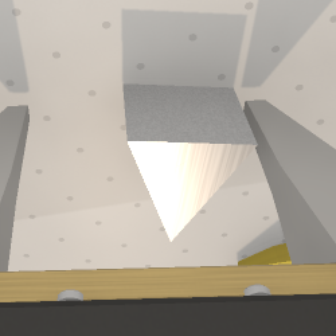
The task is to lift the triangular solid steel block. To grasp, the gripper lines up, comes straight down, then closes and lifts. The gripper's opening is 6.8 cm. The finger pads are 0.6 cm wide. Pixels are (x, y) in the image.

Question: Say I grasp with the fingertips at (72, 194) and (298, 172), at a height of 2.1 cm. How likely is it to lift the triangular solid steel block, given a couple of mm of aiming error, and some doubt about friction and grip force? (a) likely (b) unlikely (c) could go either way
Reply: c
